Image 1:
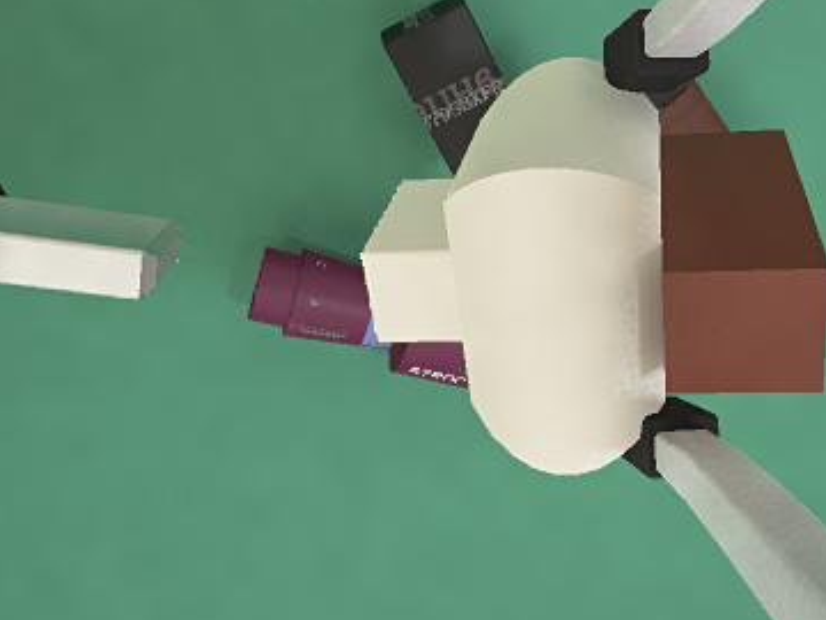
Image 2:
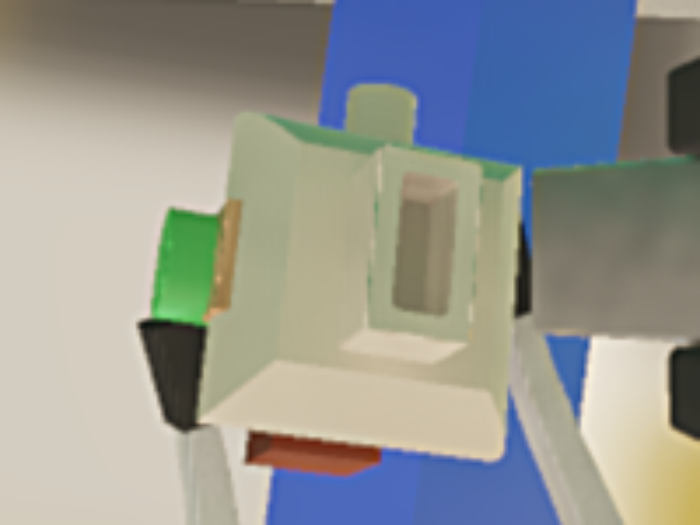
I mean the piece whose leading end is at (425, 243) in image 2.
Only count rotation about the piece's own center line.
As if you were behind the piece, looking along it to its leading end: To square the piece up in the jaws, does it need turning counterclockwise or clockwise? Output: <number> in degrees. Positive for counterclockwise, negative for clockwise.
-27
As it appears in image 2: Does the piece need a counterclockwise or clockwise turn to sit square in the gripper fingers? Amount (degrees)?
counterclockwise, 27 degrees
